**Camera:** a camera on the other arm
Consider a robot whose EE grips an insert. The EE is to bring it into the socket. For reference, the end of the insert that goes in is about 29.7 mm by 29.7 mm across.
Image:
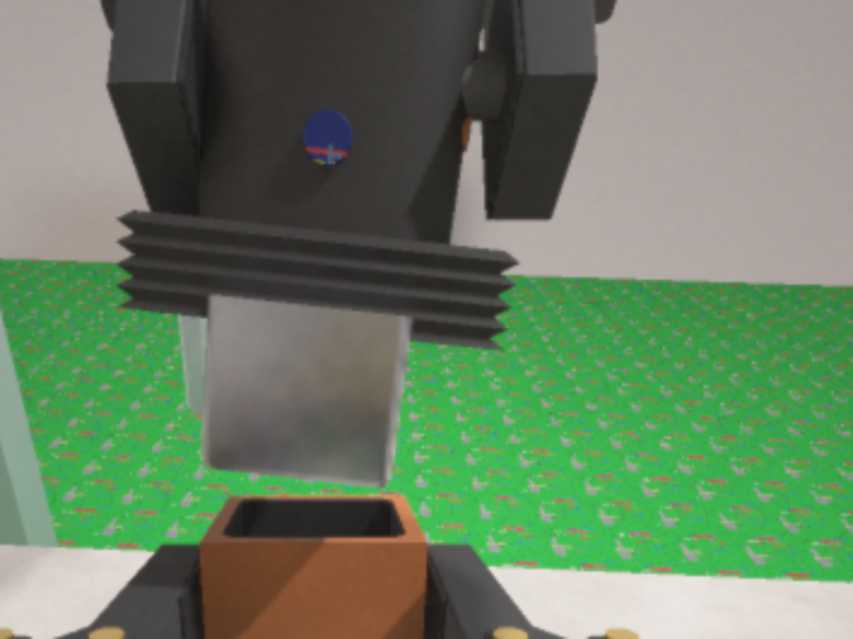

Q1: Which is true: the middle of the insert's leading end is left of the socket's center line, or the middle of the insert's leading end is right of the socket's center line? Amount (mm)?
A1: left, 2.4 mm
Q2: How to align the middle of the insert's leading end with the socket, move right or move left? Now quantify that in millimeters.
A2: right, 2.4 mm
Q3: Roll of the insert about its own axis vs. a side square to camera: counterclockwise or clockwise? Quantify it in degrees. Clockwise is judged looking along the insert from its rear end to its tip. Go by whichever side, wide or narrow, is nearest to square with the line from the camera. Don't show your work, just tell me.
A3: clockwise, 4.1°
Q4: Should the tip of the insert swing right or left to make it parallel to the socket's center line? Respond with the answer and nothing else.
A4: right
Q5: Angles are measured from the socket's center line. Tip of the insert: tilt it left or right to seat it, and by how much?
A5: Right by 6.0°
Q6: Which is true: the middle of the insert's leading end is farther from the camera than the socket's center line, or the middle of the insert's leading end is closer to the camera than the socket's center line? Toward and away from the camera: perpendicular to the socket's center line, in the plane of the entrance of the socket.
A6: closer
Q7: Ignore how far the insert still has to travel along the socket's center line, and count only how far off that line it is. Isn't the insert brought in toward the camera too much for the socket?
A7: Yes
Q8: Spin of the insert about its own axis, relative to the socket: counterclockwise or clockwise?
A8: clockwise
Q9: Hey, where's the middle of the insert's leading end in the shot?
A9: (302, 463)
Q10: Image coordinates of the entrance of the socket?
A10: (315, 515)
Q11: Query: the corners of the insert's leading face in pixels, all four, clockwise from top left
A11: (203, 467), (235, 442), (381, 459), (385, 488)
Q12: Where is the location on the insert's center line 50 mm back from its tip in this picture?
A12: (333, 130)
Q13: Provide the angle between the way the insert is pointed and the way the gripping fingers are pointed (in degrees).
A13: 37.1°
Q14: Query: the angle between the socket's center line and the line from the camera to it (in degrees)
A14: 76.4°
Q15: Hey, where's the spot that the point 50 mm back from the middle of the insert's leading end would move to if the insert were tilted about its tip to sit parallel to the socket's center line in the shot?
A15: (298, 129)
